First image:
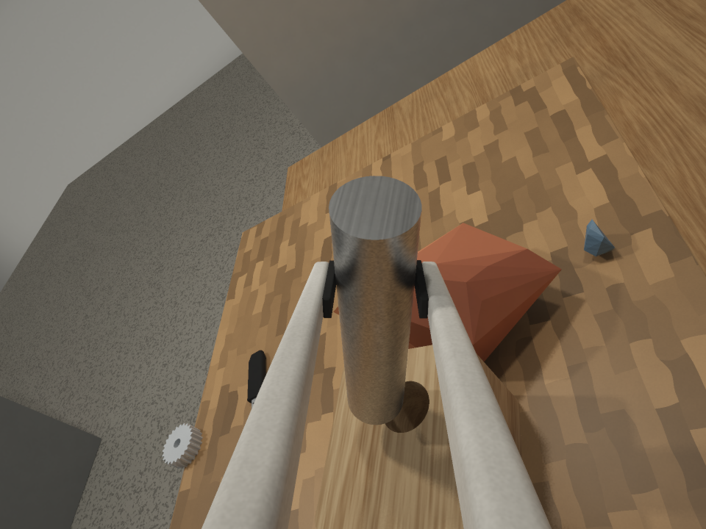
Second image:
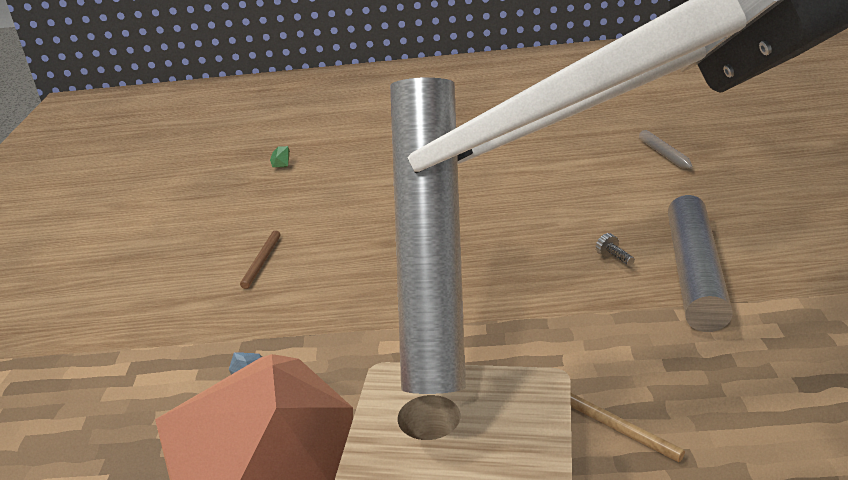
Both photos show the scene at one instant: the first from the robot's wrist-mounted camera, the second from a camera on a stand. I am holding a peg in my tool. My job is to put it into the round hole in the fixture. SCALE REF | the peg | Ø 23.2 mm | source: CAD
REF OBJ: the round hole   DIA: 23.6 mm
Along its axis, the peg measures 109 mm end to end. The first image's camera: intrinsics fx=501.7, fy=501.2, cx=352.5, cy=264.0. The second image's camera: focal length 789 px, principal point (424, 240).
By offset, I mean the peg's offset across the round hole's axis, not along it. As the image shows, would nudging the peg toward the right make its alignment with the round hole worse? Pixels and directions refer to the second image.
Yes

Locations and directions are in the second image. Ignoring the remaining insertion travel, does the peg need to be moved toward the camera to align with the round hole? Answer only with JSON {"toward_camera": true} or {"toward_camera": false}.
{"toward_camera": false}

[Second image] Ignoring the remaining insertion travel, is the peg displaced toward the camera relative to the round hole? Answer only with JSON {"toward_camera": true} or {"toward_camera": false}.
{"toward_camera": true}

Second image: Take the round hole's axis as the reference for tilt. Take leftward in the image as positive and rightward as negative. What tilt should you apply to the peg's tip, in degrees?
-4°

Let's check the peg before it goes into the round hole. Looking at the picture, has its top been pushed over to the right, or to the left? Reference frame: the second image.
Right

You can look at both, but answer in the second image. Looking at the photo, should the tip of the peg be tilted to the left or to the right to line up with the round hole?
To the right.

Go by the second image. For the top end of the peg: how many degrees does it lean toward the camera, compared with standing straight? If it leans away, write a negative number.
-32°
